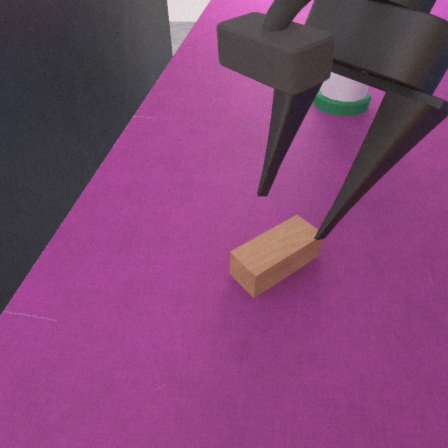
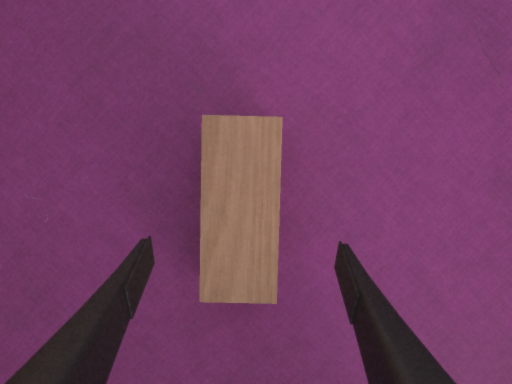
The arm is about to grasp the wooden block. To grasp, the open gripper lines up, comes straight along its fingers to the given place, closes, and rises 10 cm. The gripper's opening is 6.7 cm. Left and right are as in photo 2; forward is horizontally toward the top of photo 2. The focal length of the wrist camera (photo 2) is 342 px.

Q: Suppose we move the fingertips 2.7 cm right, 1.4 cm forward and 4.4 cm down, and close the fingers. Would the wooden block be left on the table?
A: Yes
